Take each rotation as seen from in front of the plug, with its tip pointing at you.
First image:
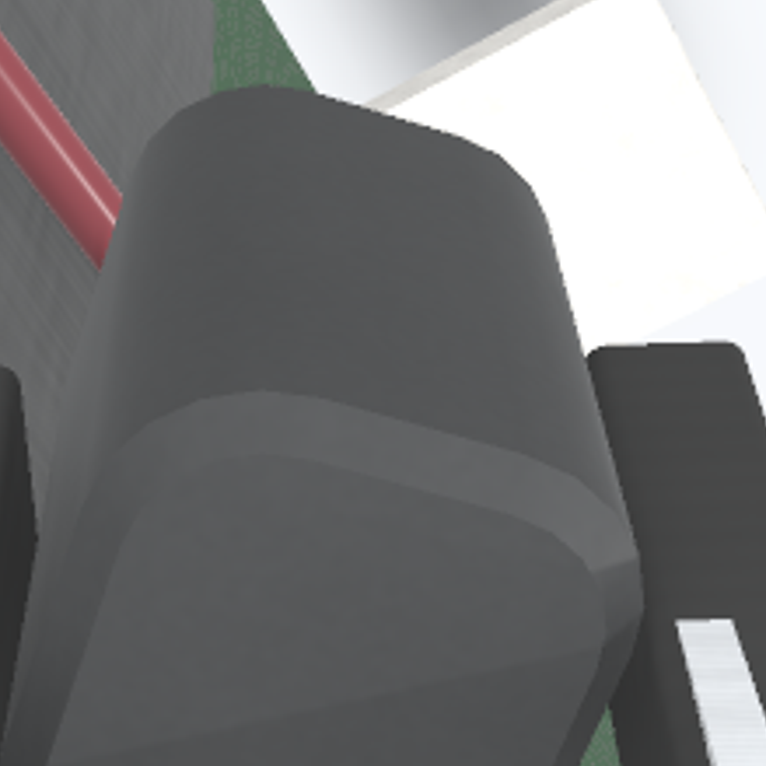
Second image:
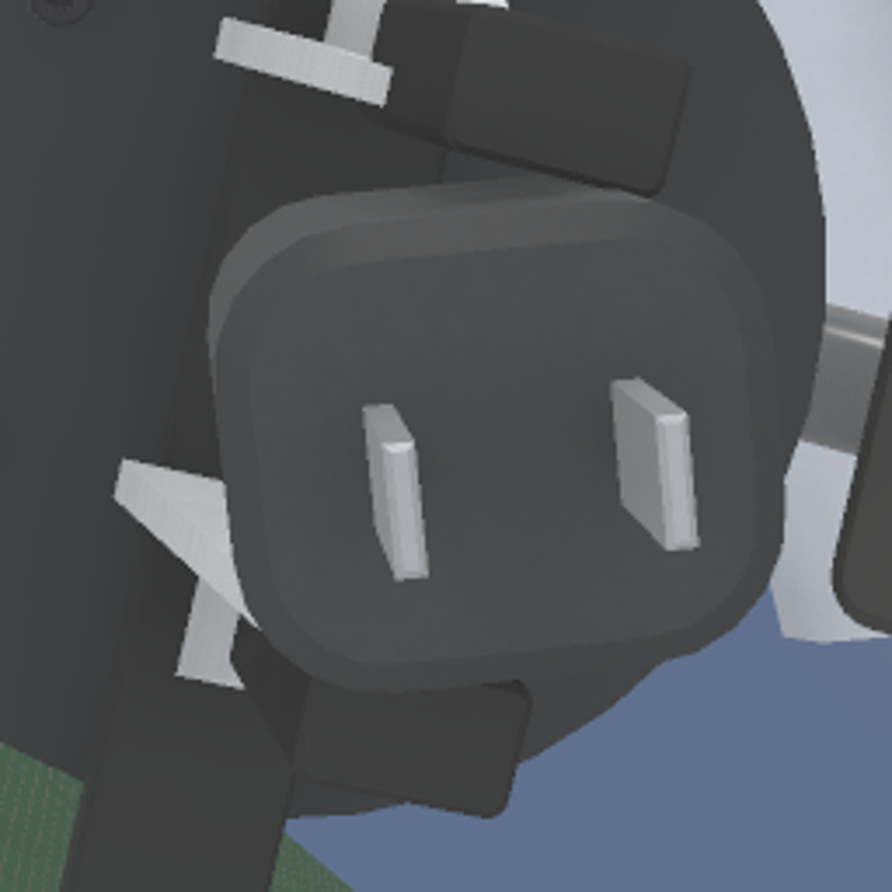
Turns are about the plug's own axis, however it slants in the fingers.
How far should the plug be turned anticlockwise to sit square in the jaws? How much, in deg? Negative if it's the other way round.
-20
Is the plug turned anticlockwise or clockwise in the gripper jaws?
anticlockwise
